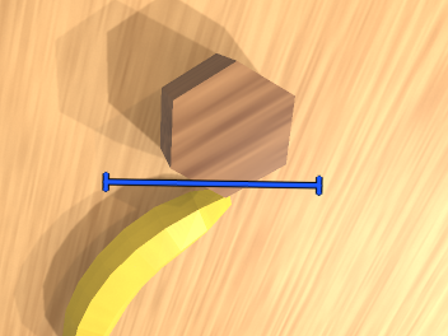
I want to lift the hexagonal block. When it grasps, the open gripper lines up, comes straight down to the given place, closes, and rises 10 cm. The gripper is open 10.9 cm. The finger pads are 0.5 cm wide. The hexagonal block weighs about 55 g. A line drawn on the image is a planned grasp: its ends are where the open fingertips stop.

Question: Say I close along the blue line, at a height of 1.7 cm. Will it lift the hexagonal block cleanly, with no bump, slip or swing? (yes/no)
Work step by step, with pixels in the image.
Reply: Open fingertips: (105, 181) and (319, 185)
Way in: clear.
The fingers overlap it by 2.1 cm from their tips.
They meet a corner or a slope.
That's too steep for friction to hold.
Answer: no
